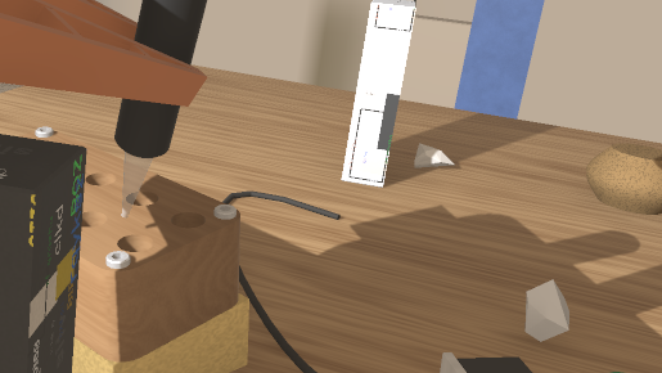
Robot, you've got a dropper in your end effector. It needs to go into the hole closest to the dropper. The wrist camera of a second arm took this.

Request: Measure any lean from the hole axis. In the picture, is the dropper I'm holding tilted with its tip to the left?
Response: Yes

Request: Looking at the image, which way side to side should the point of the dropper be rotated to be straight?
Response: Right

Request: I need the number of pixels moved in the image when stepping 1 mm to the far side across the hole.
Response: 1.7

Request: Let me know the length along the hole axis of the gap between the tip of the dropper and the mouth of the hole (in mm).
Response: 6 mm

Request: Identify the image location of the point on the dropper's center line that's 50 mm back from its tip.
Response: (159, 67)

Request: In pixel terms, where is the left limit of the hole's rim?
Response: (117, 243)

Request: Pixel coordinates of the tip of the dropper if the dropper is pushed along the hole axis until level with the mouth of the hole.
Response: (125, 235)

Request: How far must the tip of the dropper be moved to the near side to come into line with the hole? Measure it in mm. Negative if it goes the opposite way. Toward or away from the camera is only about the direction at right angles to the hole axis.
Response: 5

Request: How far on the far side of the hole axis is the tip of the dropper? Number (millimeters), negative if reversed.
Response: 5

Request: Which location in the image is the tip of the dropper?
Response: (124, 215)

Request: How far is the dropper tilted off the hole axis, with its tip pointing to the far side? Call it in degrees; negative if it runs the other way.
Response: 14

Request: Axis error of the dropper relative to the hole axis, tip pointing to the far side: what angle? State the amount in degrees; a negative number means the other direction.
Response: 14

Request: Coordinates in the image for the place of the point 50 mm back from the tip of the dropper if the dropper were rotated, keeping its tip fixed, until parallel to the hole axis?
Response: (118, 46)

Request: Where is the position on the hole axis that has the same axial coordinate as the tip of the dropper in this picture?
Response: (134, 223)

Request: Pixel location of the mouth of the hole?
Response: (135, 243)

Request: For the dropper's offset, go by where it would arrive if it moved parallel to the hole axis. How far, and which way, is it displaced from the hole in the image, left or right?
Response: 3 mm left

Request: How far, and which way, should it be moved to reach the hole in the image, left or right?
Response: 3 mm right

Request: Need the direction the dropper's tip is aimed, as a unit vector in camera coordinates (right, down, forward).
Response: [-0.18, 0.78, 0.60]

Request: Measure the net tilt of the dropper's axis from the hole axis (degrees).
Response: 18 degrees
